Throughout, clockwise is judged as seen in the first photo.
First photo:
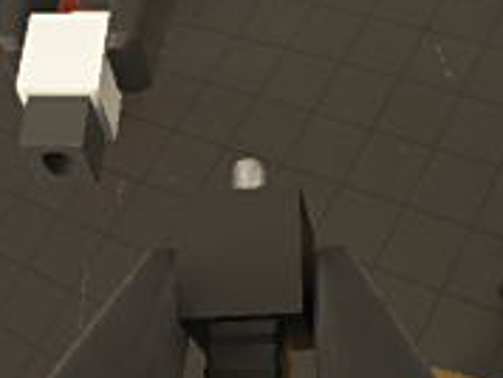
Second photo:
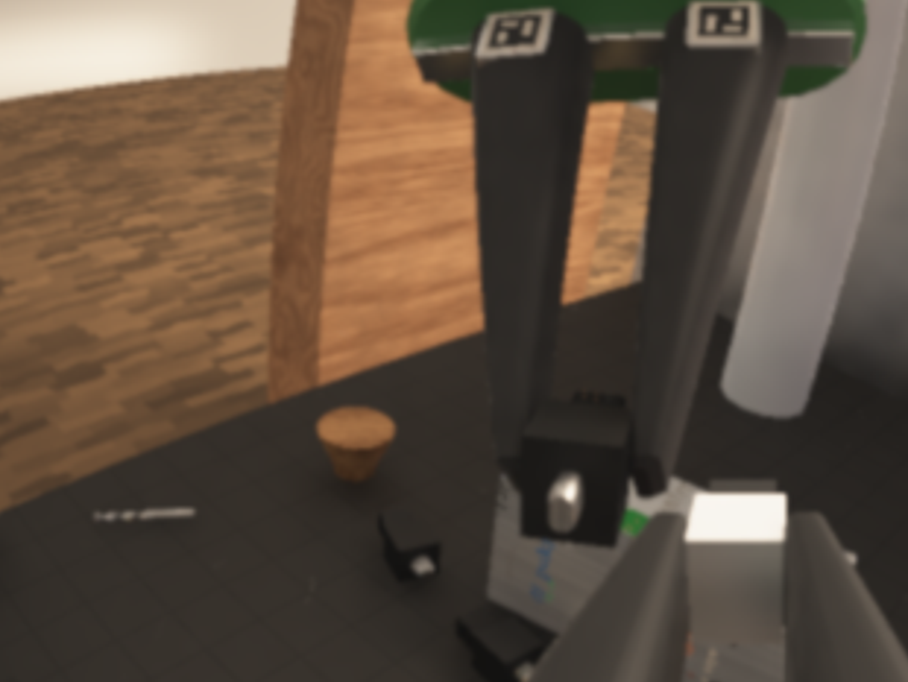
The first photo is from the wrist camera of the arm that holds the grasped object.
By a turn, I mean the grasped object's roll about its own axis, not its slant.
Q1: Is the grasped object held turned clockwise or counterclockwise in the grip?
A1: counterclockwise
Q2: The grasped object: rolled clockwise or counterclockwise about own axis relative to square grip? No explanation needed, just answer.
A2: counterclockwise
